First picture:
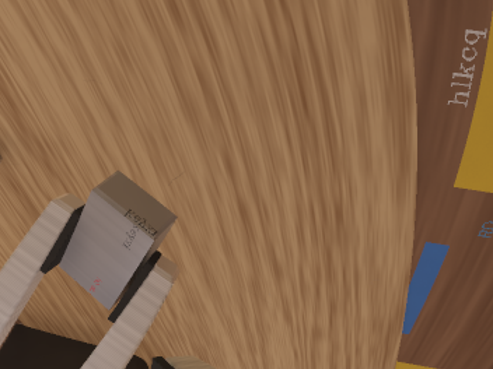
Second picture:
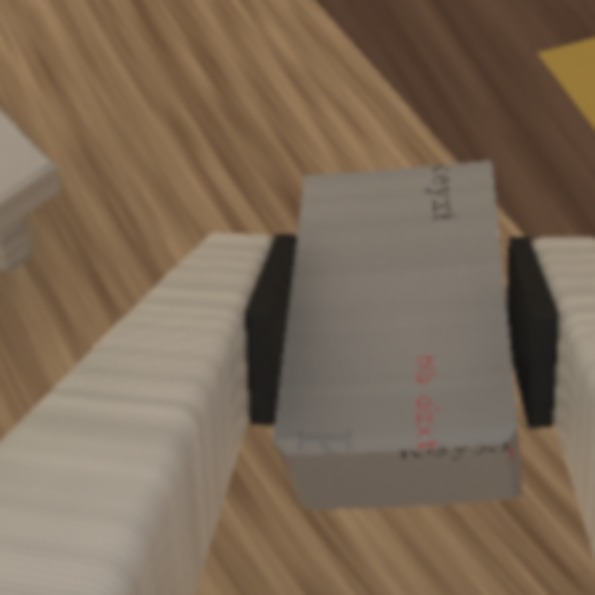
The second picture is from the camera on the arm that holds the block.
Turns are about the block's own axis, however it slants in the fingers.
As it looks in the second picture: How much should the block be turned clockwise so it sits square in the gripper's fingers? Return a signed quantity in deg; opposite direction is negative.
7.2
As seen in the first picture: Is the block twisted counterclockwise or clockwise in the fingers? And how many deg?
clockwise, 7.2°
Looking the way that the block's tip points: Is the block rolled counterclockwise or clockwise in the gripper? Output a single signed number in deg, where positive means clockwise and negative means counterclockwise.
-7.2
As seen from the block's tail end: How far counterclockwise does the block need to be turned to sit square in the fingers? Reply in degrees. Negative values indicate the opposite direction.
-7.2
